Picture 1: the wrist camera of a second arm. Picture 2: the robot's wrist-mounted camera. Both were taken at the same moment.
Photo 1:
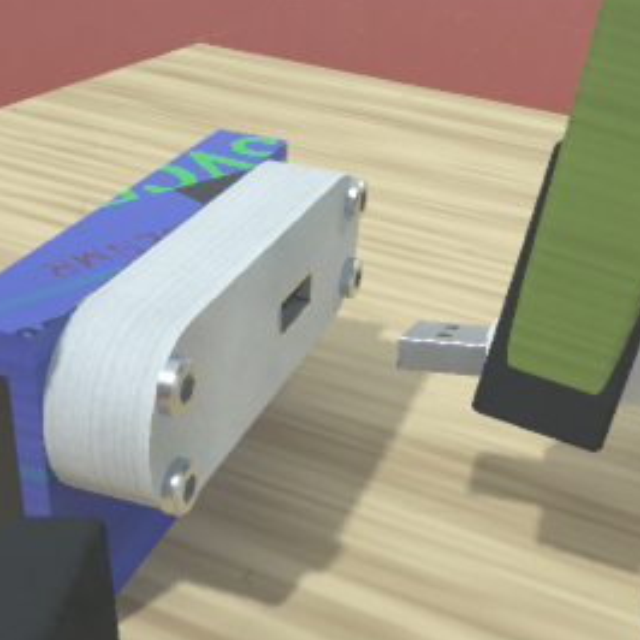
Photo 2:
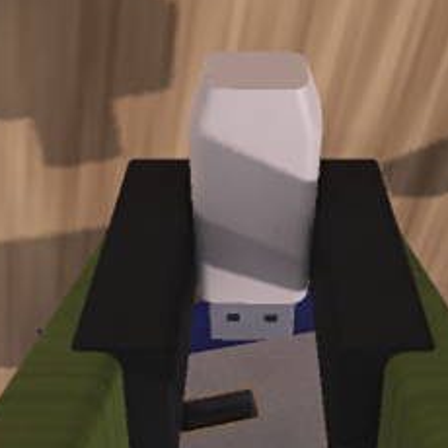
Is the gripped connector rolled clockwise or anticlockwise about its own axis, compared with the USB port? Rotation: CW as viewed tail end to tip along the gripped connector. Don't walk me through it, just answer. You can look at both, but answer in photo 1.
Clockwise

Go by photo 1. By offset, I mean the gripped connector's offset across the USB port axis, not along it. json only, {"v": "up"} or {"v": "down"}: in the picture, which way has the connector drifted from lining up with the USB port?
{"v": "down"}

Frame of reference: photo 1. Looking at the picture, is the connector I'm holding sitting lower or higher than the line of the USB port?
lower

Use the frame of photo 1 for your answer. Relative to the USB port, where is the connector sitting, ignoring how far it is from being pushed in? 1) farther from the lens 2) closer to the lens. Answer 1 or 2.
2

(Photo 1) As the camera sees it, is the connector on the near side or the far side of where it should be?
the near side

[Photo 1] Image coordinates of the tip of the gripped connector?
[407, 343]

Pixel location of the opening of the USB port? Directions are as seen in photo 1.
[295, 302]

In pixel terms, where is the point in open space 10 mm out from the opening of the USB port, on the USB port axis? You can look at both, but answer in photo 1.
[360, 316]

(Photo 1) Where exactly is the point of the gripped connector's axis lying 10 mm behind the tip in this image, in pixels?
[478, 350]

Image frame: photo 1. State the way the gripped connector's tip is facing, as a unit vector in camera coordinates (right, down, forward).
[-0.97, -0.10, 0.23]

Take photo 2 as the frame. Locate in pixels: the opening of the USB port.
[217, 410]

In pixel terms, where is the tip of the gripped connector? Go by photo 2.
[251, 327]

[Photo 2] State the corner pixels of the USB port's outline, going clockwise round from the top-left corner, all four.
[175, 403], [251, 388], [259, 416], [180, 433]

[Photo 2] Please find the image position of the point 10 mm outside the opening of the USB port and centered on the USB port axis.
[217, 370]

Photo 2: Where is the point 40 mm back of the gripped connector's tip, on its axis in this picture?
[255, 125]

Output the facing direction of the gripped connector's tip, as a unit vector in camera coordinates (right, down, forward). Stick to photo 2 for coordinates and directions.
[-0.01, 0.79, 0.61]

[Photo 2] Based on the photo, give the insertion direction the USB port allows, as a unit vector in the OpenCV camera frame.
[-0.03, 0.85, 0.52]

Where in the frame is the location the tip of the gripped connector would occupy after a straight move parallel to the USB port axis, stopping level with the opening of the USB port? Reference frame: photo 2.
[248, 403]

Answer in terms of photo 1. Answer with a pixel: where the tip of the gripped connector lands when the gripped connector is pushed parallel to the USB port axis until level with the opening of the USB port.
[283, 317]
